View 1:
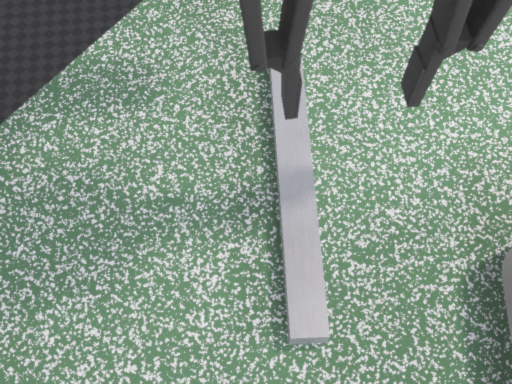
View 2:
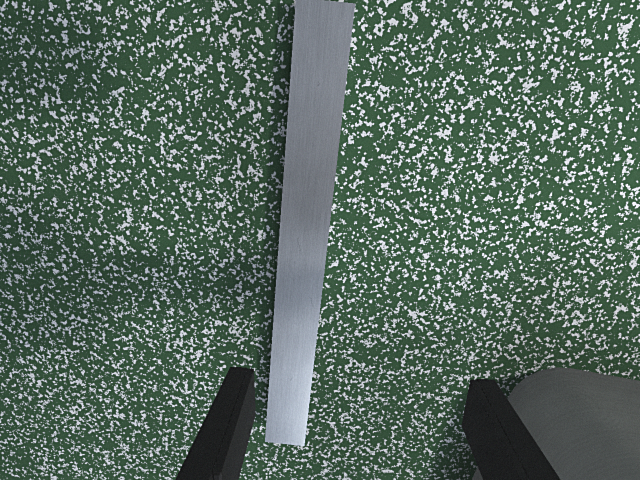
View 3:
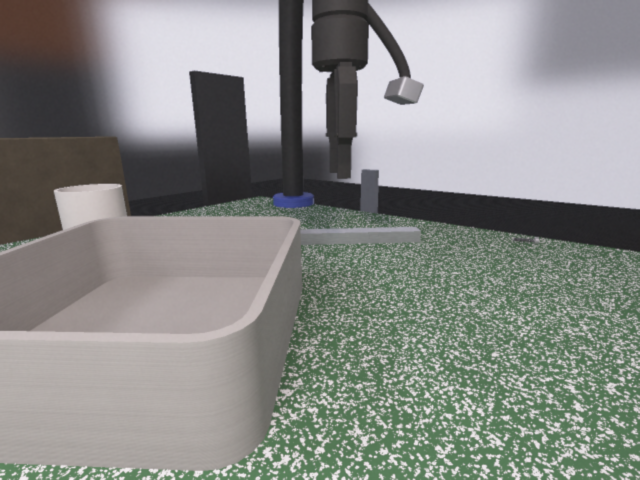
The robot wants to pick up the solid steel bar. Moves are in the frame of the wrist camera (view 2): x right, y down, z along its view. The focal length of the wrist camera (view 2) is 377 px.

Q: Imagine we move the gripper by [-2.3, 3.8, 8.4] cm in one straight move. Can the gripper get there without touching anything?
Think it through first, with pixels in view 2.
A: Path of the gripper's tip: [359, 396] to [297, 403]
Height above the table: 9.8 cm to 3.2 cm
Nothing is in the way.
Answer: Yes.

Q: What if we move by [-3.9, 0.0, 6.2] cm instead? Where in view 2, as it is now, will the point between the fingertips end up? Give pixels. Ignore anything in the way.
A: [258, 339]

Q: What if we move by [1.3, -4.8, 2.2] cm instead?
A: [391, 232]
